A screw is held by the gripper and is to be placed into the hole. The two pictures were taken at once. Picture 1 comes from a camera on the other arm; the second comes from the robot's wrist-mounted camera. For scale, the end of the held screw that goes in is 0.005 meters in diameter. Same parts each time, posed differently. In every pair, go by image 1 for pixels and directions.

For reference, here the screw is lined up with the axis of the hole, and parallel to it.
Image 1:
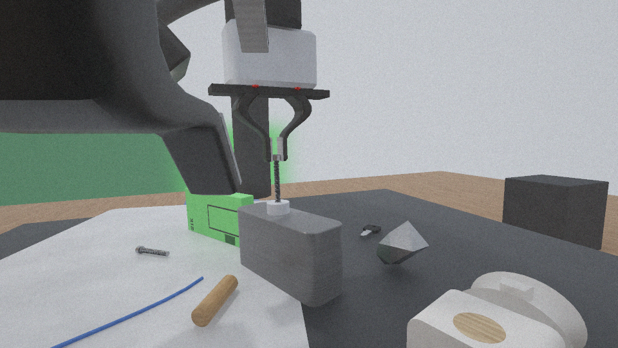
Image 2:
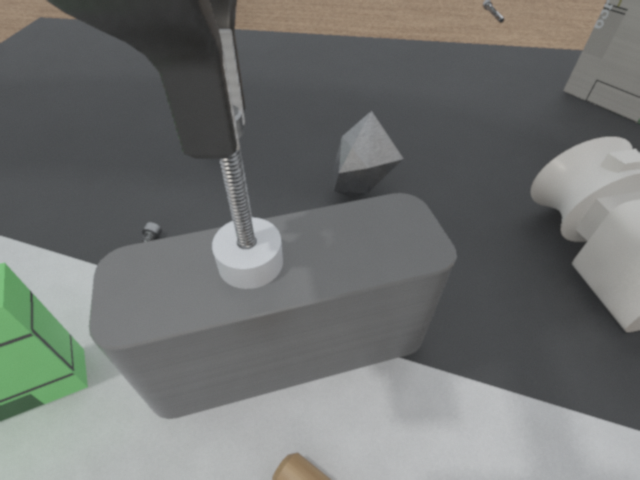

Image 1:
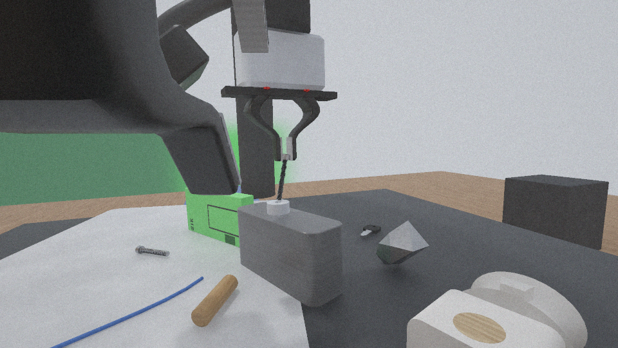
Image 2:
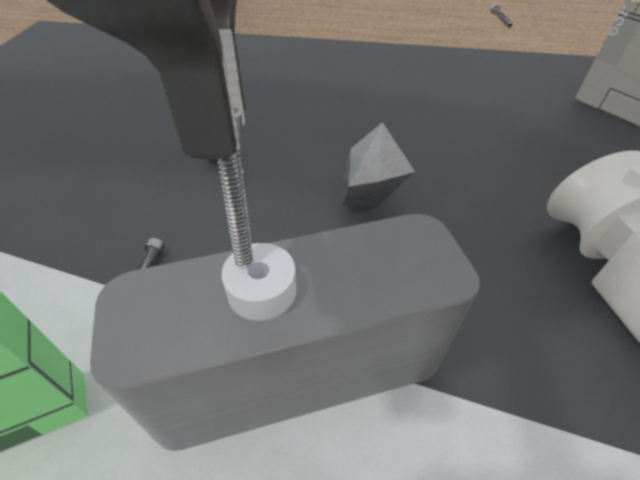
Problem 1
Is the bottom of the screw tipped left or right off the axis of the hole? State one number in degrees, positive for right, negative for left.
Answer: -11

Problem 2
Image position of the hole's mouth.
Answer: (277, 202)

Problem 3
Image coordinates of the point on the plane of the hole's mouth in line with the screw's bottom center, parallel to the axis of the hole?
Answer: (278, 200)

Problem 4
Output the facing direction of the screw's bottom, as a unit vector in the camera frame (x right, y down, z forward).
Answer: [-0.15, 0.99, 0.03]
